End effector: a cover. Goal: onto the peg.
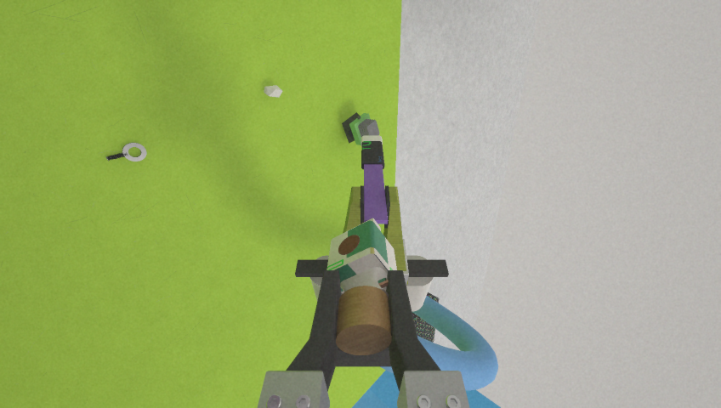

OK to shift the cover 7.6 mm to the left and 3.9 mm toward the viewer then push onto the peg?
No. That move goes the wrong way. Swing the cover's rear end 6° away from the viewer, pivoting on its leading end. Turn it 32° clockwise, as seen from its rear end. Shift the cover 7.6 mm to the right and 3.9 mm toward the viewer. Then guide it straight on.
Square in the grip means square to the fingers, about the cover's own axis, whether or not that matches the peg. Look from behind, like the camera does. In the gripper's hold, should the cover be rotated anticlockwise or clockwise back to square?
It should be rotated clockwise by 32 degrees.
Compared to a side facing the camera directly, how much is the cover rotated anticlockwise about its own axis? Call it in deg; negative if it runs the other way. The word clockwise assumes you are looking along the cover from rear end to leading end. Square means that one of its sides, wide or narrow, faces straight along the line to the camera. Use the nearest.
31
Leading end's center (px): (362, 229)
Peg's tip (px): (375, 222)
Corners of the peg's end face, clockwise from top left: (363, 220), (387, 220), (387, 224), (363, 224)
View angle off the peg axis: 43°
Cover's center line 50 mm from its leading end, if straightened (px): (362, 312)
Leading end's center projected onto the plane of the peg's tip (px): (362, 227)
